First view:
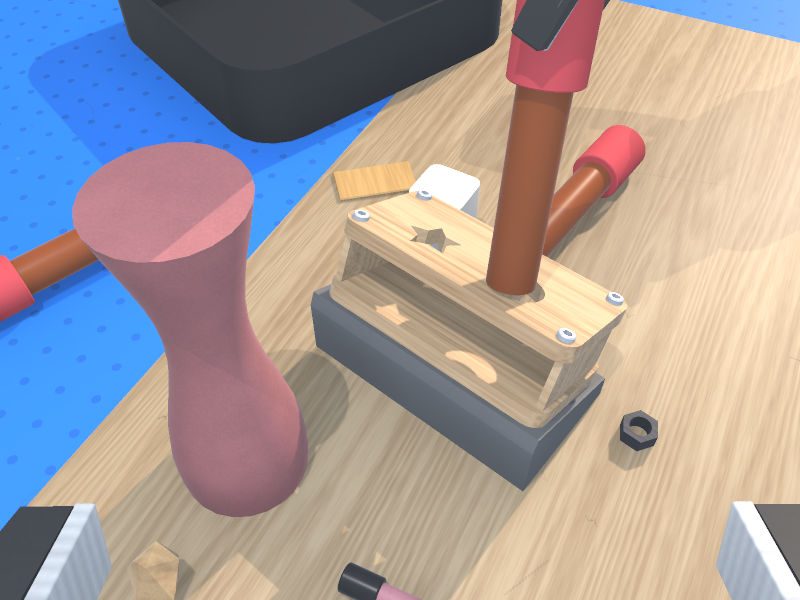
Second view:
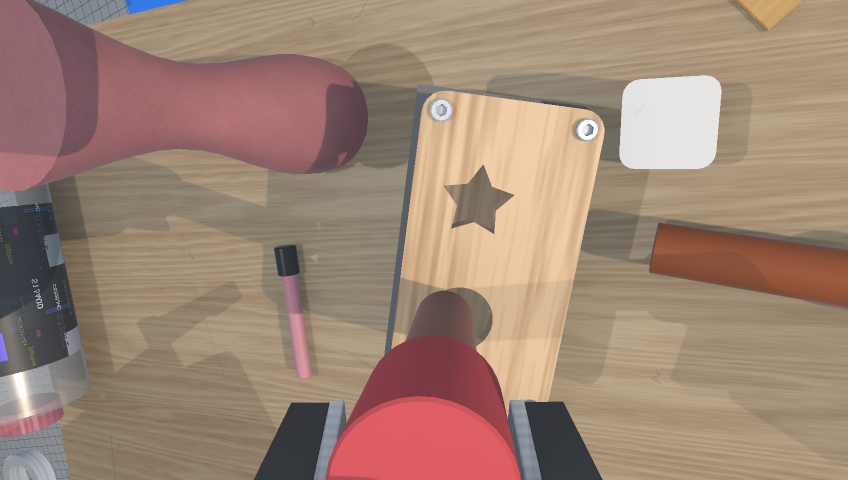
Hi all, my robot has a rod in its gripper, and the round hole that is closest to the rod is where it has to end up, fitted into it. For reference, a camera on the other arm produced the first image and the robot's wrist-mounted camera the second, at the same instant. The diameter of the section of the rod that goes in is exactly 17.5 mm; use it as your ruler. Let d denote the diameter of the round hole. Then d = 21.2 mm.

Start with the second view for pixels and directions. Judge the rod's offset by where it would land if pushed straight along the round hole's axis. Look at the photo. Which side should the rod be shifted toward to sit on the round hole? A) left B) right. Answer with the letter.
B

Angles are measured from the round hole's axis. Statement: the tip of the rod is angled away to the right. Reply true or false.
true

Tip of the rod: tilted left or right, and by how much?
Right by 3°

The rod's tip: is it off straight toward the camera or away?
Away, by 9°.

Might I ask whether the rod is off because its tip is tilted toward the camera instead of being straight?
No

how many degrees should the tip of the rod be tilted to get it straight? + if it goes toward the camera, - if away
+9°

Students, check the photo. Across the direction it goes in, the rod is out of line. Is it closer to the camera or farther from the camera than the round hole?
Closer
